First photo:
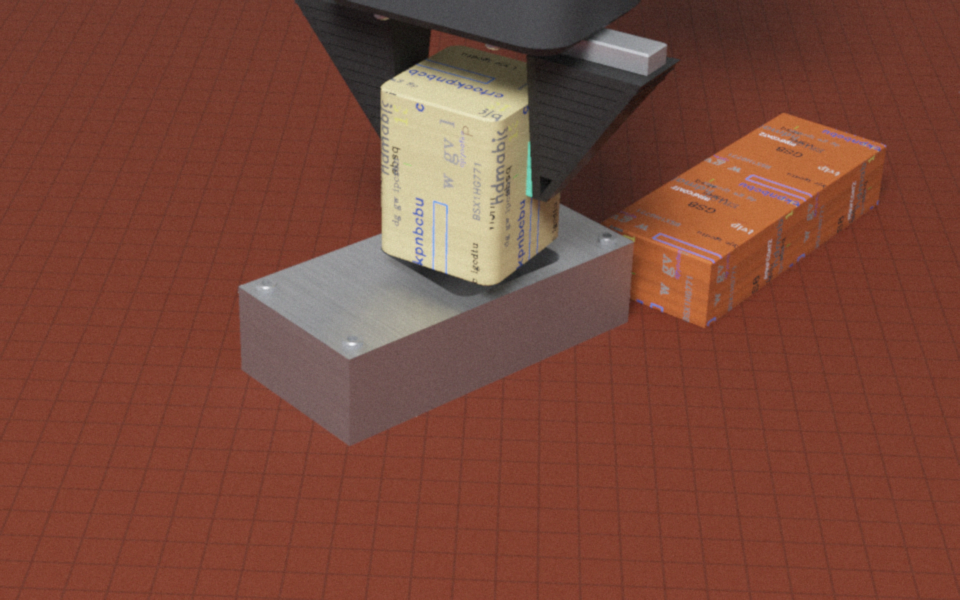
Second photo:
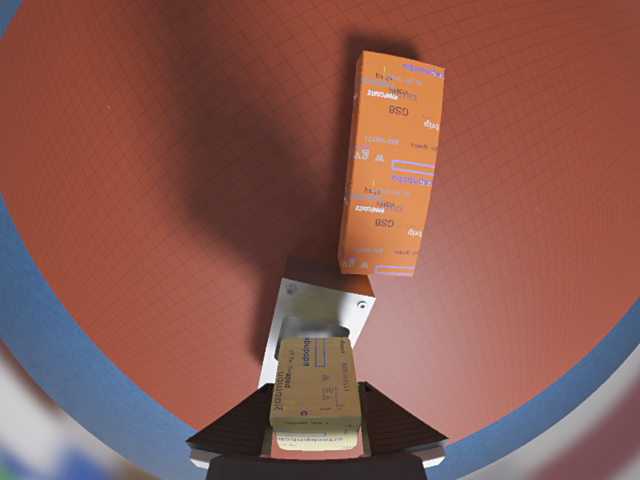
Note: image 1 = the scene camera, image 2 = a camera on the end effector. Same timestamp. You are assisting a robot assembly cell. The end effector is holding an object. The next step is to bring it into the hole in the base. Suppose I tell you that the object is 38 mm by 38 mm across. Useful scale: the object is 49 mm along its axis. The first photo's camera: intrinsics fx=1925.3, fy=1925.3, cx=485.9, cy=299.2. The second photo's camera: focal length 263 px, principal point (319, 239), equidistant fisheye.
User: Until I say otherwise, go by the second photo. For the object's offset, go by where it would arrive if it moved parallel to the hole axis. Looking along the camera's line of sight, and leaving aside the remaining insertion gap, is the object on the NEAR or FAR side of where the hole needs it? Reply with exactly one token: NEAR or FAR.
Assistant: FAR

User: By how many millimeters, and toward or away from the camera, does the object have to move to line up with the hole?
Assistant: 5.2 mm toward the camera.

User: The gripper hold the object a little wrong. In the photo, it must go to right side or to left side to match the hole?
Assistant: Left side

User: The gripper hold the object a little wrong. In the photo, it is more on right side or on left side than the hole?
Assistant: Right side

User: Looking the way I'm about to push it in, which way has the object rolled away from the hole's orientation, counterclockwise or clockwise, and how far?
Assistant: Counterclockwise, 16°.
